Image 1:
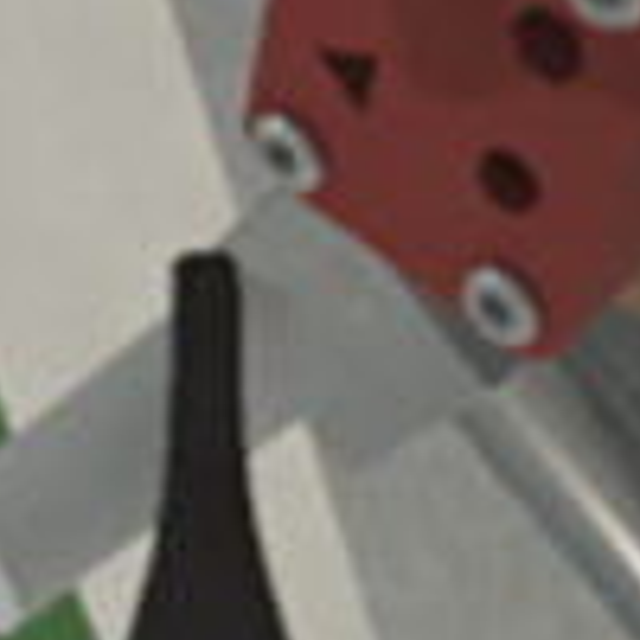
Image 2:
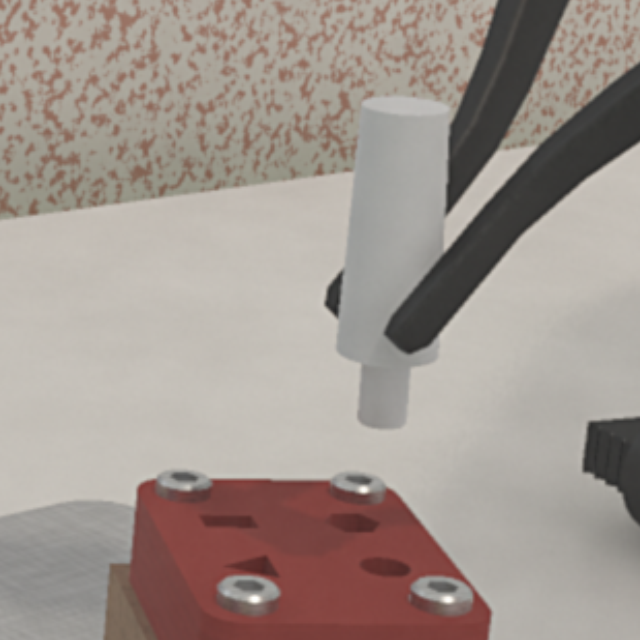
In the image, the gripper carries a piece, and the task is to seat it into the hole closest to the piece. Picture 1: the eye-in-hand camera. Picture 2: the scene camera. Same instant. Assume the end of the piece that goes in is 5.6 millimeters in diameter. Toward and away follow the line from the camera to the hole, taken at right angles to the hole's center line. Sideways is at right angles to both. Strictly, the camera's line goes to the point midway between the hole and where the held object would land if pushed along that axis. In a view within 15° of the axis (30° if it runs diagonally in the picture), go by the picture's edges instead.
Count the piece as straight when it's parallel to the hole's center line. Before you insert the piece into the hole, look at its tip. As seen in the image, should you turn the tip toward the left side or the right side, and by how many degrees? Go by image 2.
The left side, 2 degrees
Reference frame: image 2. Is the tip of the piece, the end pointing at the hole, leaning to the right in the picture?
Yes
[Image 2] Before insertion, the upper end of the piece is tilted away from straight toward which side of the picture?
Left
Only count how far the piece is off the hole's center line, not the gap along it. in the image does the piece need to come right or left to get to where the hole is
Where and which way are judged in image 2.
right
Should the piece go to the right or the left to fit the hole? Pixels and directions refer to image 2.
It should go to the right.
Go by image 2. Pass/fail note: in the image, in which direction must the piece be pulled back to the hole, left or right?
Right
